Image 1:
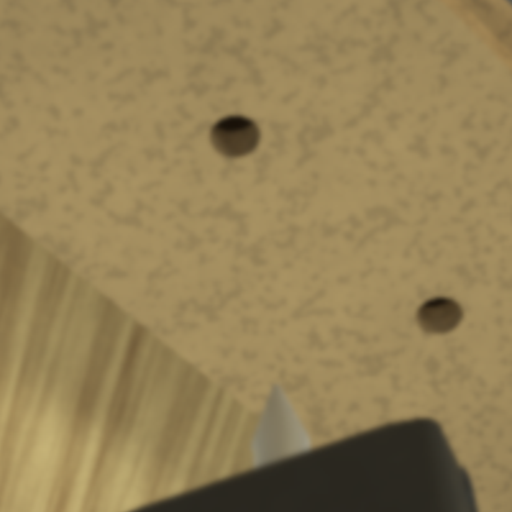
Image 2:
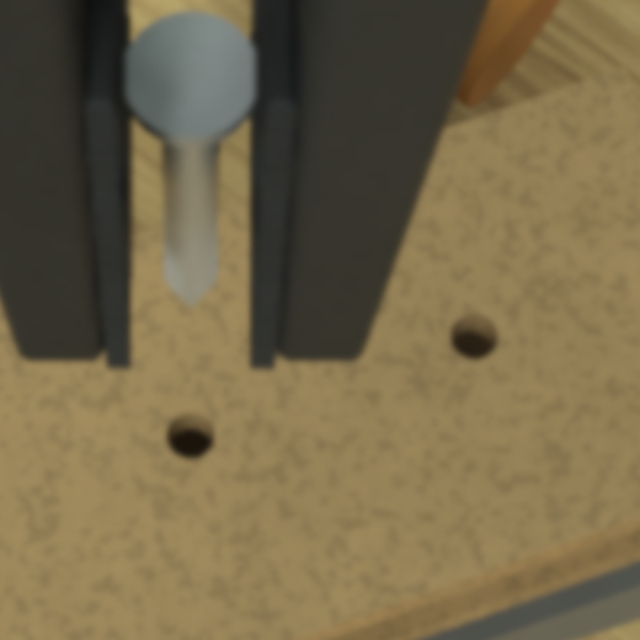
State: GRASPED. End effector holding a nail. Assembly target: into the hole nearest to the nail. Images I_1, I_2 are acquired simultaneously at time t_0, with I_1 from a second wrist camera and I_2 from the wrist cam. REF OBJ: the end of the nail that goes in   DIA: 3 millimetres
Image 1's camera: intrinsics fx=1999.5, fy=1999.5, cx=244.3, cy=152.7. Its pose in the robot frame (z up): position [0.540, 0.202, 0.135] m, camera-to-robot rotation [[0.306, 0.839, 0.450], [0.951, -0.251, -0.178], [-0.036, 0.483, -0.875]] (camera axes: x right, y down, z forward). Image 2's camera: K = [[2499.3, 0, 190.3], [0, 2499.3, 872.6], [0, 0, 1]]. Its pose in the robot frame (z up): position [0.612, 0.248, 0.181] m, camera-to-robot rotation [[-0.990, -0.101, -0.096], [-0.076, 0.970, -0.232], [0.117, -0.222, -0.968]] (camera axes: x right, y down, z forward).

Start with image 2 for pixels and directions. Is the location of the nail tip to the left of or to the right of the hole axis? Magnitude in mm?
0.0 mm
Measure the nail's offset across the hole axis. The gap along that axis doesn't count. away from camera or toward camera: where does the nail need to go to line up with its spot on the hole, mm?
away from camera, 1.2 mm
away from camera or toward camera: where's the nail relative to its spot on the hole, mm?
toward camera, 1.2 mm
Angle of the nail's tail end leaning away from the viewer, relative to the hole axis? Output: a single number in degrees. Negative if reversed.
0.0
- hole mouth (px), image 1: (234, 136)
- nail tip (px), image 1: (275, 386)
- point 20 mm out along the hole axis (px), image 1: (250, 330)
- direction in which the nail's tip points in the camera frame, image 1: [-0.05, -0.56, 0.83]
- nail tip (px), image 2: (190, 303)
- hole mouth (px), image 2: (190, 436)
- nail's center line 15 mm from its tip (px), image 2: (190, 190)
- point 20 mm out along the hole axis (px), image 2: (190, 321)
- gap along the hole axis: 25.5 mm
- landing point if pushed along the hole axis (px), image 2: (191, 452)
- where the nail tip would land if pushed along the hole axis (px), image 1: (251, 129)
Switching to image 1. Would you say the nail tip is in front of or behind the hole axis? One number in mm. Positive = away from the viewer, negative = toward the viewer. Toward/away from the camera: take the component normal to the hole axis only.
-0.4
